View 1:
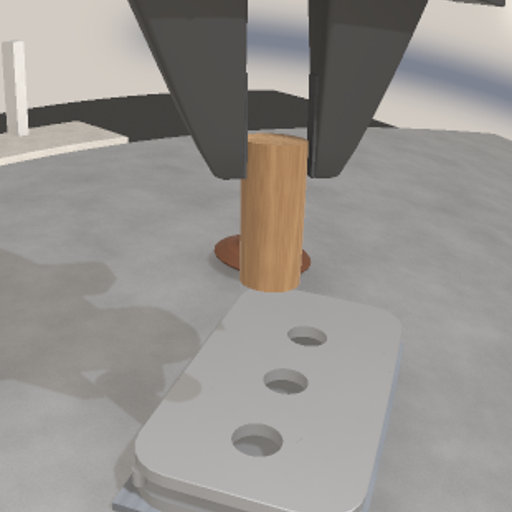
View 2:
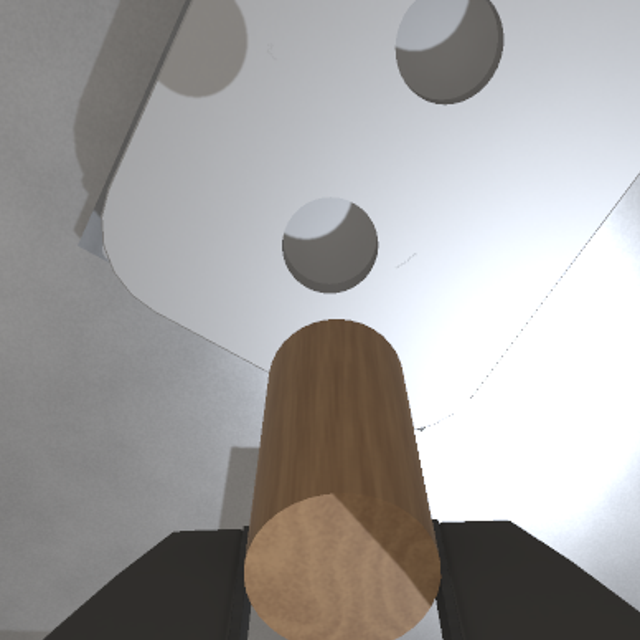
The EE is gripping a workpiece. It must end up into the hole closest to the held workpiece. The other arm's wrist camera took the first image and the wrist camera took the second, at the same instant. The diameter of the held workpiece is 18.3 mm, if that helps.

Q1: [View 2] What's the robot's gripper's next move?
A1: It's lined up and straight, so slide it straight in.
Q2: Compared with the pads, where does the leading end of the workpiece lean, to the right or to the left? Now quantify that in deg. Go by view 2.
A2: 0.1° right
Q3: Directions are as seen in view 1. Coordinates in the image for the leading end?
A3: (269, 279)
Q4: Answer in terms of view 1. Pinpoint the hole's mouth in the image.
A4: (257, 439)
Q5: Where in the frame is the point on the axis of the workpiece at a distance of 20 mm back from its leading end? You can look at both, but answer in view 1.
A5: (272, 217)
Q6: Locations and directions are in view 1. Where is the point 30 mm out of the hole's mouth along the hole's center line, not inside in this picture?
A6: (262, 370)
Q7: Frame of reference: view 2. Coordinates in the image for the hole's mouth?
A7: (330, 246)
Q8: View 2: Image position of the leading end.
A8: (335, 383)
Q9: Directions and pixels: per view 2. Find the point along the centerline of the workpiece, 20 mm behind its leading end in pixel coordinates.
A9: (338, 455)
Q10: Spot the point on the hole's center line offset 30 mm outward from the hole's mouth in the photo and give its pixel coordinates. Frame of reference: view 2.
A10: (331, 298)
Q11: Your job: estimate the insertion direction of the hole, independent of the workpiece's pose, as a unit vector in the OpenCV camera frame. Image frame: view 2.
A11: [0.01, -0.53, 0.85]
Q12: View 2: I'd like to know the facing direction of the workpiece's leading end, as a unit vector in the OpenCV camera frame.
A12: [0.01, -0.52, 0.85]
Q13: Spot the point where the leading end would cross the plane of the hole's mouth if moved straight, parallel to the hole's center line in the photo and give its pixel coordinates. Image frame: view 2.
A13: (331, 247)
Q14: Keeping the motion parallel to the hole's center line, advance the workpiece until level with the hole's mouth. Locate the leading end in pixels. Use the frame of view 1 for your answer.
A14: (257, 439)
